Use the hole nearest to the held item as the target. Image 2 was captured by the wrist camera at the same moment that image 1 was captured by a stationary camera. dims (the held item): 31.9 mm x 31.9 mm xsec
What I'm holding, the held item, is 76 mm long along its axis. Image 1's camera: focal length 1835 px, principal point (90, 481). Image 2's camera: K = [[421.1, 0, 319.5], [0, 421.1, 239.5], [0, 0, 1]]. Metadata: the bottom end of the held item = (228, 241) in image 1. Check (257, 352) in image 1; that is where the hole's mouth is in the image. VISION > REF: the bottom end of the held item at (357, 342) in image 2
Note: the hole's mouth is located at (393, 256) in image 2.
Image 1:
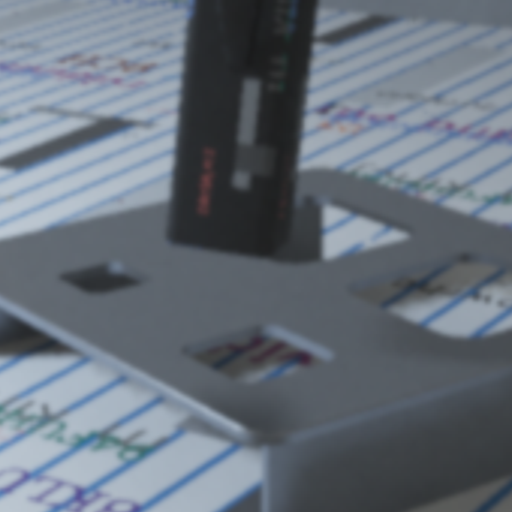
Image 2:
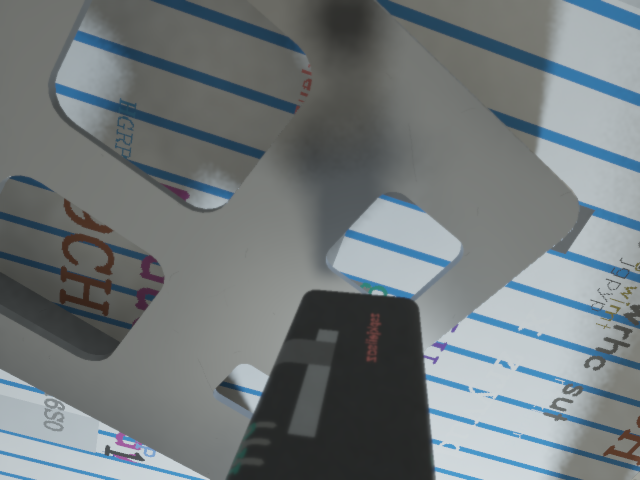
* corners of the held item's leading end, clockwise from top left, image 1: (164, 243), (192, 223), (290, 238), (266, 259)
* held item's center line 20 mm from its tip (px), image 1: (235, 173)
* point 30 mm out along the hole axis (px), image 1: (257, 255)
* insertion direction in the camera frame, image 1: [0.04, 0.90, 0.43]
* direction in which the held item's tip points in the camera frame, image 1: [-0.08, 0.93, 0.36]
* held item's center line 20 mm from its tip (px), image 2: (350, 391)
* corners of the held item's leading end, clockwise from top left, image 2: (304, 289), (418, 299), (408, 392), (304, 379)
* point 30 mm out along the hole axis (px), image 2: (405, 309)
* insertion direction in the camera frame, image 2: [0.05, -0.44, 0.89]
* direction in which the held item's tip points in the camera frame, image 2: [0.17, -0.36, 0.92]
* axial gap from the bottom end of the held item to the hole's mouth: 30 mm
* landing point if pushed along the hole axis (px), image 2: (355, 285)
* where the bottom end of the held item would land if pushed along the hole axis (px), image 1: (228, 334)
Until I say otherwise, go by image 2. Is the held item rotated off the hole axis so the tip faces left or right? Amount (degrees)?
6° right
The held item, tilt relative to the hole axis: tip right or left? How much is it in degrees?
6° right
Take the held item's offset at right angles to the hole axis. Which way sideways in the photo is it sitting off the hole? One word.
left
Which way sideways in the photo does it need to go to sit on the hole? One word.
right
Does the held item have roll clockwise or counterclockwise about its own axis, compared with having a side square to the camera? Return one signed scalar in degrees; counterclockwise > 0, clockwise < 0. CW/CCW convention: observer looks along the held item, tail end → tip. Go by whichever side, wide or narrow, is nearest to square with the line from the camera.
5
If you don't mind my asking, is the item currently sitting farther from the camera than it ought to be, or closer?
farther
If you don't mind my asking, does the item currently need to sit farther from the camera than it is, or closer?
closer
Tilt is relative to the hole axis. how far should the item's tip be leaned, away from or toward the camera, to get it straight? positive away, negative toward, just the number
-6°
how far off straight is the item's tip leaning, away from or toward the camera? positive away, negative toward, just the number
+6°
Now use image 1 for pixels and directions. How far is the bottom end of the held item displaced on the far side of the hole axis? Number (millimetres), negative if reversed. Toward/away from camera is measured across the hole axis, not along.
15
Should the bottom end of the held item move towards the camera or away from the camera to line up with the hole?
towards
